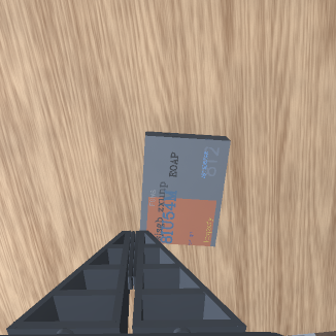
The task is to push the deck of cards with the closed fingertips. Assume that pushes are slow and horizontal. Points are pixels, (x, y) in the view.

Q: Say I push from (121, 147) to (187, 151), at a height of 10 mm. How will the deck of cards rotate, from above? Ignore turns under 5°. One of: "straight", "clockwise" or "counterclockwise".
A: clockwise
